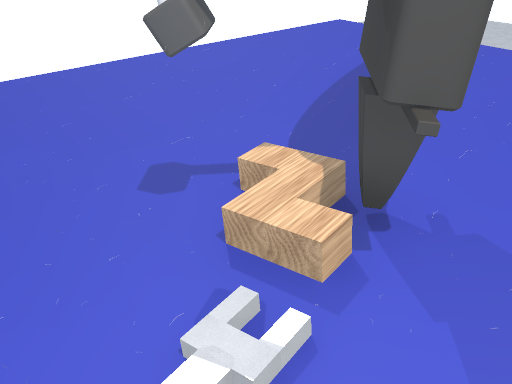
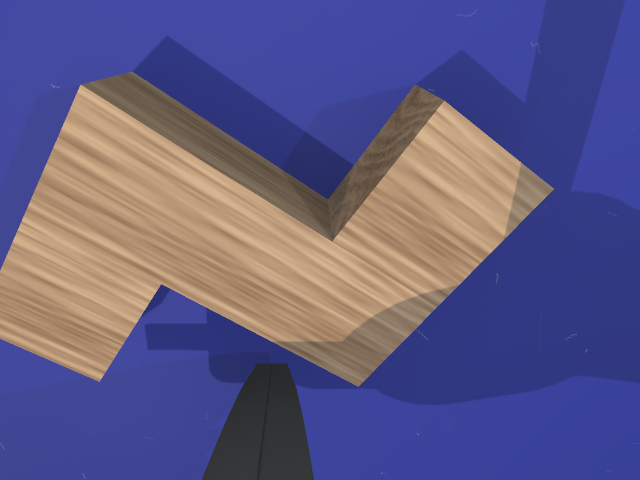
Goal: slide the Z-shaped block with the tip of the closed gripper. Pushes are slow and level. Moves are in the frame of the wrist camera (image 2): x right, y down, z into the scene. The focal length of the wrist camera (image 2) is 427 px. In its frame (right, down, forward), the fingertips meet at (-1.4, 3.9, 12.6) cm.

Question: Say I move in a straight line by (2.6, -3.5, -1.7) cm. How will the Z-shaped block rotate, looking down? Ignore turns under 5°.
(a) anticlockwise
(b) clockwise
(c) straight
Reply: a

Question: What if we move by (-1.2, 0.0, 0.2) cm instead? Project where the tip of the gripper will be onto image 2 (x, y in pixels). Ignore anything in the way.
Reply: (232, 369)

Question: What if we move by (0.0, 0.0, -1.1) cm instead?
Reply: (268, 384)
